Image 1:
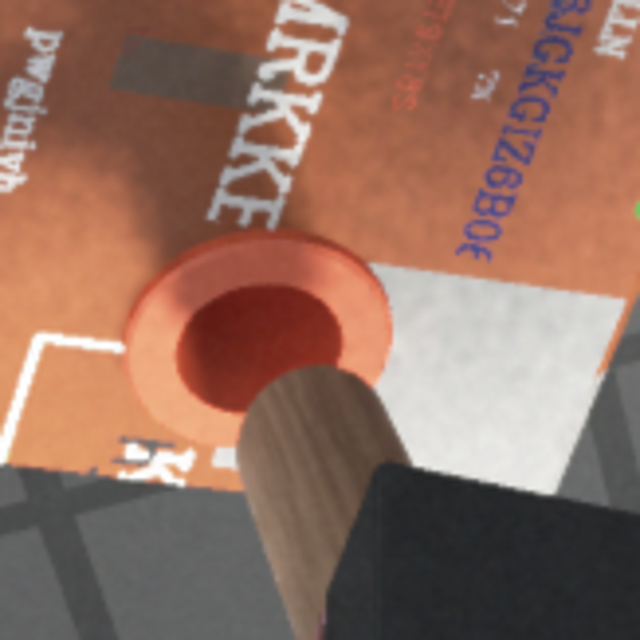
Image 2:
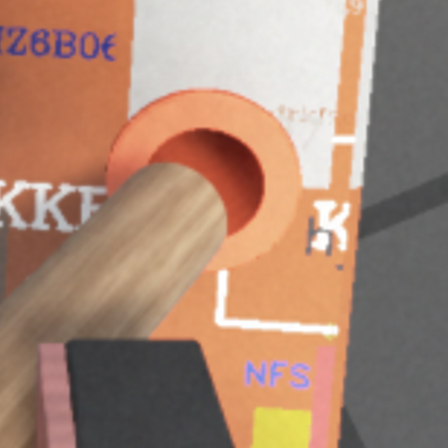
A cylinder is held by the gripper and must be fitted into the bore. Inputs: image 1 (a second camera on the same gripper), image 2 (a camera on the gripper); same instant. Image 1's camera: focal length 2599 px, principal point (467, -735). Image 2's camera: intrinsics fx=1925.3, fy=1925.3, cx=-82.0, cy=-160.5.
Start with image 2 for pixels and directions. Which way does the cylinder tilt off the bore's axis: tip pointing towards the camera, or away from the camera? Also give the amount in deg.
4 degrees away
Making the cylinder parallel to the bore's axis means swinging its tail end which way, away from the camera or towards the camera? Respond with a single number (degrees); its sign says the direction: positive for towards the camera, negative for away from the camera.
-4
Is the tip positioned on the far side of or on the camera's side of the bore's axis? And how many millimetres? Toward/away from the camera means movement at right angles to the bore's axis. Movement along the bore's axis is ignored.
2 mm to the camera's side
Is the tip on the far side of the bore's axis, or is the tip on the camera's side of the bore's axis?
Camera's side
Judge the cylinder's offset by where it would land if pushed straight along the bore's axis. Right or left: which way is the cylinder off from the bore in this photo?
It's off to the left.
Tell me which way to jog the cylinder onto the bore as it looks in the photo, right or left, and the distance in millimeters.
Right, 3 millimeters
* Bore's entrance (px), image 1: (259, 349)
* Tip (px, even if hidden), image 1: (309, 435)
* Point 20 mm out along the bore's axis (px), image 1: (283, 581)
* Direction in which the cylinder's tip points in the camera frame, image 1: [-0.25, -0.01, 0.97]
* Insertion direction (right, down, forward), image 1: [-0.15, -0.37, 0.92]
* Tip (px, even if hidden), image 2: (177, 211)
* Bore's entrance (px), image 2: (203, 185)
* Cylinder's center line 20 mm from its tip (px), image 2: (99, 296)
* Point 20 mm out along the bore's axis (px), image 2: (216, 275)
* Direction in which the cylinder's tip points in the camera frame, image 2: [0.45, -0.20, 0.87]
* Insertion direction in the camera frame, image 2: [0.09, -0.23, 0.97]
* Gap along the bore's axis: 11 mm
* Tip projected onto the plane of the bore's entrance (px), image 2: (172, 166)
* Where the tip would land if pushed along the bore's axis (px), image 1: (295, 318)
